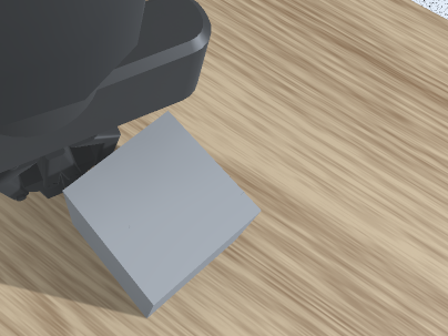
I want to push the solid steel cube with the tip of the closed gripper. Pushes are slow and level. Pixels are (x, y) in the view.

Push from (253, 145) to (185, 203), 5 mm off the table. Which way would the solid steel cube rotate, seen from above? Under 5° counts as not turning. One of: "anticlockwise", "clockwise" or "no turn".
no turn
